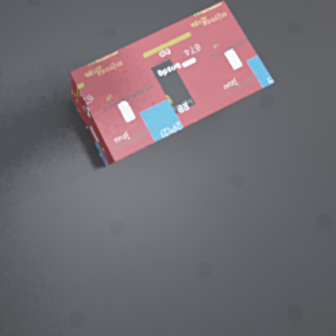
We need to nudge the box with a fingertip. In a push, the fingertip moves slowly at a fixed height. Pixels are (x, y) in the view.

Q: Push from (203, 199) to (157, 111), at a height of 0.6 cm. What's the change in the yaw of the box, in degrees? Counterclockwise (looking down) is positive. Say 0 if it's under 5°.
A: 0
